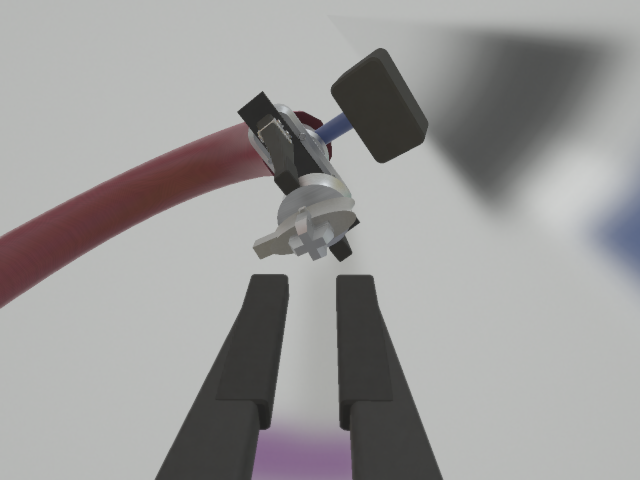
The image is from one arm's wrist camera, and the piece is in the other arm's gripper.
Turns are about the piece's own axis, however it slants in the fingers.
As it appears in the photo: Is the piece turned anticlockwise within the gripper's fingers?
no
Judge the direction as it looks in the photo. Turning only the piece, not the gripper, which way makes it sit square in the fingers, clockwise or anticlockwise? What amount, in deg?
9.8° anticlockwise
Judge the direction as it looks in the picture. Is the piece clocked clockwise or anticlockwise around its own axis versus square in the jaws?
clockwise
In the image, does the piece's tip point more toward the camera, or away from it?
toward
